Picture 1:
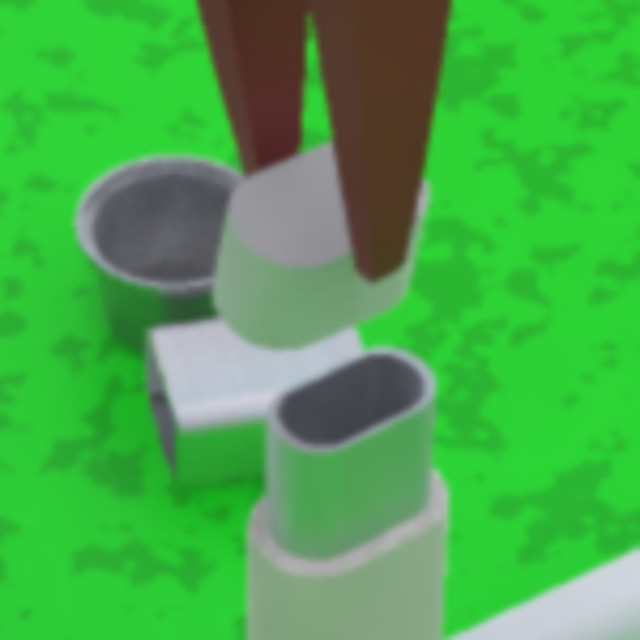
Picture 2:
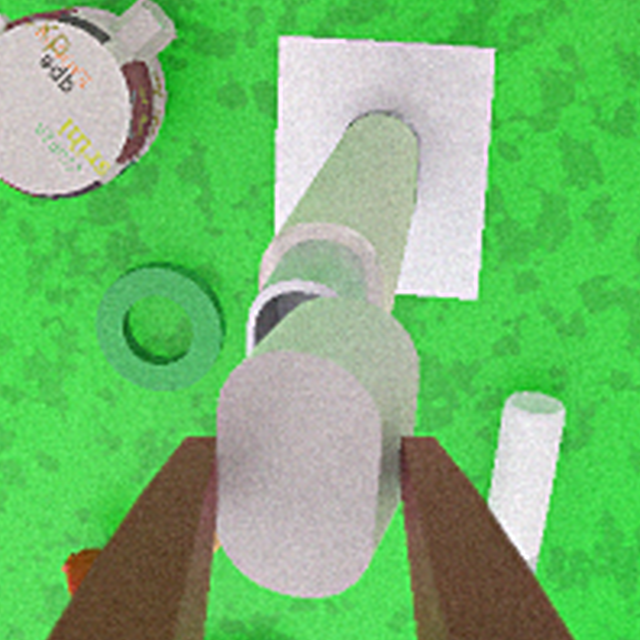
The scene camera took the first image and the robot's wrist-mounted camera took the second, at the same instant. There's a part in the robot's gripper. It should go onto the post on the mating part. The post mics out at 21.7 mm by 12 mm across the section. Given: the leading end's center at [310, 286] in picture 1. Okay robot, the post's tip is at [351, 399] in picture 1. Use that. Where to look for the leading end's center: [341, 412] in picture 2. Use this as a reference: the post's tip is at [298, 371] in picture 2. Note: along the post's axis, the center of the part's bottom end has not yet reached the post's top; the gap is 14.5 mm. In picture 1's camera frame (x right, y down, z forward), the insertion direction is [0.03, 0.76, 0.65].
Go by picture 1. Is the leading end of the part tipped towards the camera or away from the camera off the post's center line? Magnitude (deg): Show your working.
Leading end at [310, 286]
10 mm back along its center line: [322, 232]
If it were straight, that would be at [312, 224]
The difference has a component of 6.3 px towards the camera
At about 5.75 px/mm, that's 6.3 / 5.75 = 1.1 mm
Its back end leans asin(1.1 / 10) = 6° that way, so its leading end points away from the camera
So: away, 6 degrees
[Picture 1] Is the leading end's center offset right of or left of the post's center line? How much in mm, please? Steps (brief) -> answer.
Leading end at [310, 286], post at [351, 399]
Gap along the axis ≈ 14.5 mm
Pushed straight on, it lands at [309, 374]
Its miss has a component of 43.1 px left
Scale that way ≈ 8.32 px/mm
Offset = 43.1 / 8.32 = 5.2 mm
So: left, 5.2 mm
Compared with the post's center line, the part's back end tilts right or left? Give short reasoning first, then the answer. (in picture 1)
Leading end at [310, 286]
10 mm back along its center line: [322, 232]
If it were straight, that would be at [312, 224]
The difference has a component of 10.7 px right
At about 8.52 px/mm, that's 10.7 / 8.52 = 1.3 mm
Its back end leans asin(1.3 / 10) = 7° that way, so its leading end points left
So: right
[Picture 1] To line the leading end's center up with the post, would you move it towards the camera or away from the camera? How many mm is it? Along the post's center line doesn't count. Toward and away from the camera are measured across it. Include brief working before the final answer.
Picture 1: leading end at [310, 286], post at [351, 399]
Picture 2: leading end at [341, 412], post at [298, 371]
Let g be the gap along the axis, d the offset away from picture 1's camera, and s the offset to the right in picture 1
s ≈ -5.2 mm
In picture 1 it looks 13.2 mm out along the axis: 0.71 g + 0.7 d = 13.2
In picture 2 it looks 5.6 mm across the axis (right is positive): 0.95 d - 0.32 s = 5.6
Solving: g = 14.5 mm, d = 4.1 mm
So: towards, 4.1 mm
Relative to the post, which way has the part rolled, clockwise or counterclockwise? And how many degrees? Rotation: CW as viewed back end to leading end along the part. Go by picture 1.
clockwise, 1 degree
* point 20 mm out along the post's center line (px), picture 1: [355, 278]
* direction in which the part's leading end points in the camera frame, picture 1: [-0.08, 0.67, 0.73]
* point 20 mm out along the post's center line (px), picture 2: [269, 443]
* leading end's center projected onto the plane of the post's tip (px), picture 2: [355, 363]
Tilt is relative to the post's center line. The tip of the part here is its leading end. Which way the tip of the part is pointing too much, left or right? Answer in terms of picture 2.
It points too much to the right.
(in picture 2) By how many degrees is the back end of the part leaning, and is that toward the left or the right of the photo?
9°, toward the left.
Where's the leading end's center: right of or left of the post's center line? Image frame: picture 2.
right
